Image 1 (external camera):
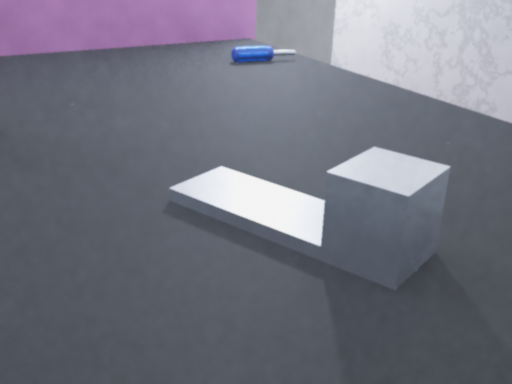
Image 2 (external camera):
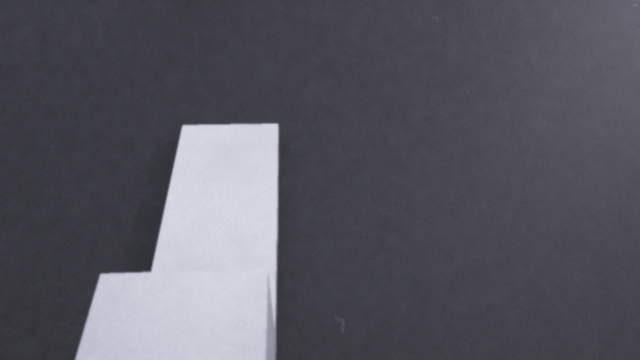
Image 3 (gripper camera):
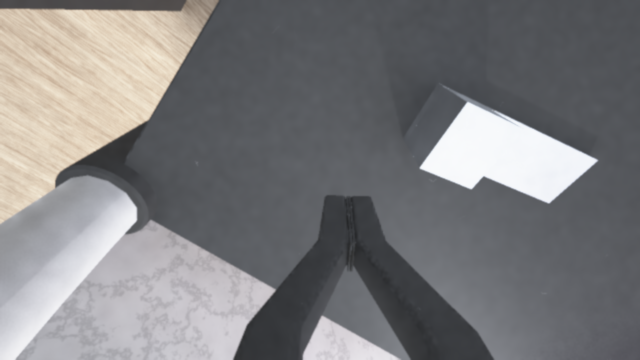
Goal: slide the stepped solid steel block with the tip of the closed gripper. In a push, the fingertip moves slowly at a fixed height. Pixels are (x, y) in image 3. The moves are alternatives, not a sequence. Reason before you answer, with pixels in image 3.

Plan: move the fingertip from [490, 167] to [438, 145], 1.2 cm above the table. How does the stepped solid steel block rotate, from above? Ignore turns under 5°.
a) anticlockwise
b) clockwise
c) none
Center of mass: [476, 142]
Looking along the push, its line passes 1.6 cm left of the center of mass.
Pushing on the left turns it clockwise.
Answer: b

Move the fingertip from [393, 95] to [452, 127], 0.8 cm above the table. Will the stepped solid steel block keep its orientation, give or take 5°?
Center of mass: [476, 142]
The line of the push goes through the center of mass.
That leaves almost no lever to turn it.
Answer: Yes

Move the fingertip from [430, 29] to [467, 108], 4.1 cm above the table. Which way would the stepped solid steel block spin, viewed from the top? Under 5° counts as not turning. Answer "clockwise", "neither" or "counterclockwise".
Center of mass: [476, 142]
The line of the push goes through the center of mass.
That leaves almost no lever to turn it.
Answer: neither

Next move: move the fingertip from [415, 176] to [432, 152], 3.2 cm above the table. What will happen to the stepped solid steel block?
Center of mass: [476, 142]
Looking along the push, its line passes 3.4 cm left of the center of mass.
Pushing on the left turns it clockwise.
Answer: It slides, and turns clockwise by about 10° (seen from above).

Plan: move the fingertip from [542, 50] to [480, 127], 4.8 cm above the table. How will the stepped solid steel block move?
Center of mass: [476, 142]
Looking along the push, its line passes 2.5 cm right of the center of mass.
Pushing on the right turns it counterclockwise.
Answer: It slides, and turns counterclockwise by about 15° (seen from above).

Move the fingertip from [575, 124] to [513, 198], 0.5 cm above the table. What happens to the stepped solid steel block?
Center of mass: [476, 142]
Looking along the push, its line passes 8.1 cm left of the center of mass.
Pushing on the left turns it clockwise.
Answer: It slides, and turns clockwise by about 40° (seen from above).

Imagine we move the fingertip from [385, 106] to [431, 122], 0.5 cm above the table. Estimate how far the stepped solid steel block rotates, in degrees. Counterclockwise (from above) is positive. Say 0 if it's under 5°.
Center of mass: [476, 142]
The line of the push goes through the center of mass.
That leaves almost no lever to turn it.
Answer: 0

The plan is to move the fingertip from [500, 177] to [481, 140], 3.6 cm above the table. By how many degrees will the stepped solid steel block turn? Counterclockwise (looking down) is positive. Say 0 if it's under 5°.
Center of mass: [476, 142]
Looking along the push, its line passes 0.1 cm right of the center of mass.
That leaves almost no lever to turn it.
Answer: 0
